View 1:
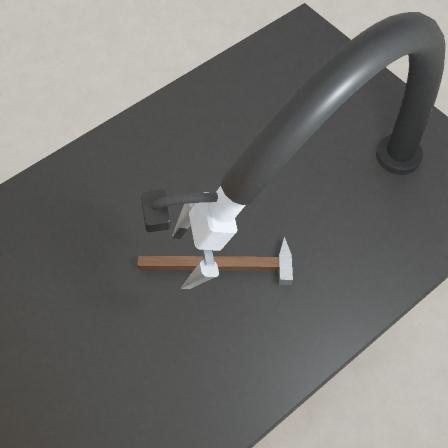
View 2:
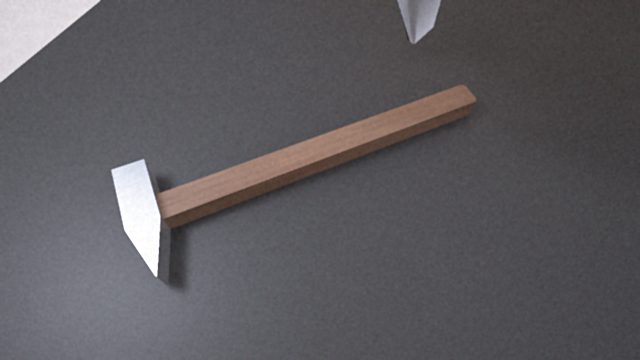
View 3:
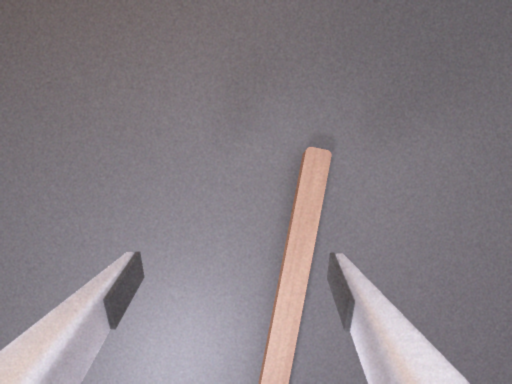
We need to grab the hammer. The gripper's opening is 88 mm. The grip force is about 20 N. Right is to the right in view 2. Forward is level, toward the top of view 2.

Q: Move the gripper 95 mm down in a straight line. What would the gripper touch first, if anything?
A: The hammer
